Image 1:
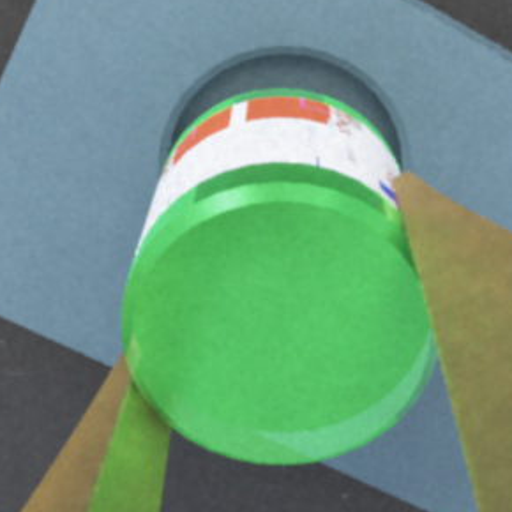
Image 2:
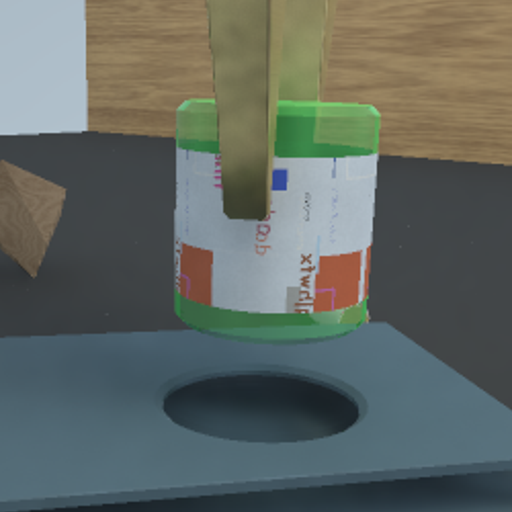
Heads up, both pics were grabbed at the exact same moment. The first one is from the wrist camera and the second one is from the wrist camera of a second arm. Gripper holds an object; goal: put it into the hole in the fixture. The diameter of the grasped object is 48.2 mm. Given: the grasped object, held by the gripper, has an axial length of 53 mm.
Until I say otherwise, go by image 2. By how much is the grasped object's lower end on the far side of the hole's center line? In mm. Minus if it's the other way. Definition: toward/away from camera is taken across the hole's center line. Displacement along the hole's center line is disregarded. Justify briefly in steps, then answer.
Image 2: leading end at (269, 318), hole at (260, 398)
Image 1: leading end at (281, 204), hole at (284, 171)
Let g be the gap along the axis, d the offset away from image 2's camera, and s the offset to the right in image 2
s ≈ 1.5 mm
In image 2 it looks 20.4 mm out along the axis: 0.93 g + 0.36 d = 20.4
In image 1 it looks -0.7 mm across the axis (right is positive): -0.71 d - 0.7 s = -0.7
Solving: g = 22.1 mm, d = -0.5 mm
Answer: -0.5
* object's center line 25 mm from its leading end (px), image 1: (281, 257)
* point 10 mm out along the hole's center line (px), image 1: (285, 188)
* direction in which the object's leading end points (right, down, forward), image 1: [0.00, -0.40, 0.92]
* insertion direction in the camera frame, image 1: [0.00, -0.40, 0.92]
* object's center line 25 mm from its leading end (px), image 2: (273, 220)
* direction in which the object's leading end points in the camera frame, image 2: [-0.03, 0.96, 0.26]
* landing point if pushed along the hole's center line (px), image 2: (266, 399)
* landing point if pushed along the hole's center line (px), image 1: (281, 166)
